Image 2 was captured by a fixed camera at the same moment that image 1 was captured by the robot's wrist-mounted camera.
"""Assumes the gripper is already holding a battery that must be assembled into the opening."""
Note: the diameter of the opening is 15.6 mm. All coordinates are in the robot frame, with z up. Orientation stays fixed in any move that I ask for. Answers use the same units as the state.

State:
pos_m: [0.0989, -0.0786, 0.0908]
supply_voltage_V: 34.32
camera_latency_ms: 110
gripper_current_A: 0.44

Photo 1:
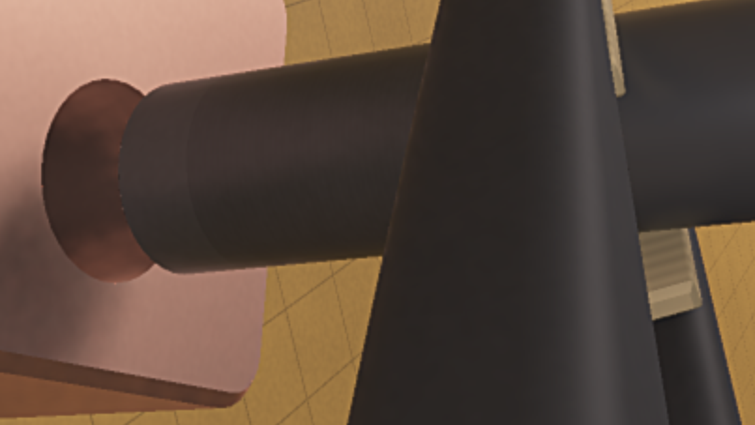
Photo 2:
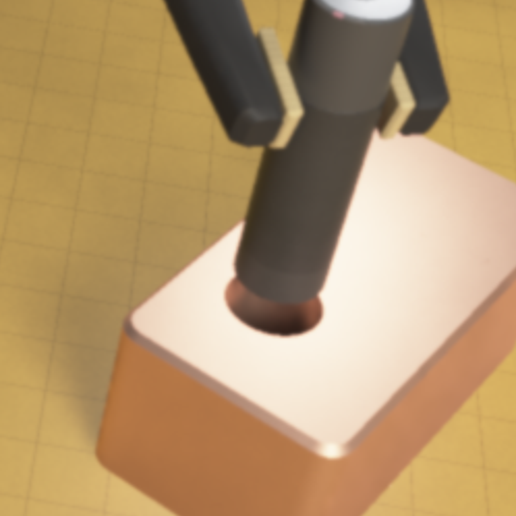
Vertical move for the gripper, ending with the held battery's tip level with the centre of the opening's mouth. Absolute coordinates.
[0.0989, -0.0786, 0.0850]
